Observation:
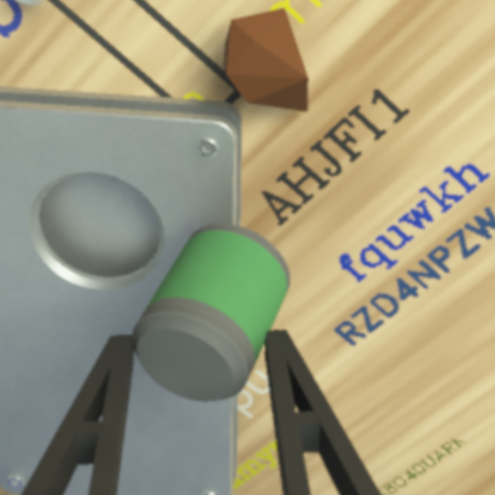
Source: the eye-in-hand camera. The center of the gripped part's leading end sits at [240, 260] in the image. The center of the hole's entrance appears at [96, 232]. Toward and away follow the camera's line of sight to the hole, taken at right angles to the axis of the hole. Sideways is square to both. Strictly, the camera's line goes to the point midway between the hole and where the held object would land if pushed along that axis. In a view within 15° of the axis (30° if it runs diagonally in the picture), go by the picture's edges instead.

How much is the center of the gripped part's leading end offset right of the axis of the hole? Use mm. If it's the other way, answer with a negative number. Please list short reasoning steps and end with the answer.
Leading end at [240, 260], hole at [96, 232]
Gap along the axis ≈ 7.7 mm
Pushed straight in, it lands at [245, 240]
Its miss has a component of 141.5 px right
Scale that way ≈ 4.74 px/mm
Offset = 141.5 / 4.74 = 29.9 mm
Final answer: 29.9
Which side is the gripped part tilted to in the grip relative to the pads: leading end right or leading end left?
Right
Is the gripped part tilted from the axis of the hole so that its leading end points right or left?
Right
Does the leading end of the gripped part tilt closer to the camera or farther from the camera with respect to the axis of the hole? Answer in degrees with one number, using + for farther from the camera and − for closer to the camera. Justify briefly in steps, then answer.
If it were straight, the gripped part would be seen about 34° from end-on
It's seen about 48° from end-on
Its back end leans 48 - 34 = 14° farther from the camera, so its leading end points closer to the camera
Final answer: -14
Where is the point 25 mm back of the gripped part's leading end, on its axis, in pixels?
[191, 353]
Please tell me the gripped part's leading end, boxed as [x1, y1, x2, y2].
[198, 225, 283, 293]
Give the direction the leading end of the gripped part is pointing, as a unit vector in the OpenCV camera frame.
[0.29, -0.55, 0.78]
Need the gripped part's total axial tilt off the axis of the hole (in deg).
17°
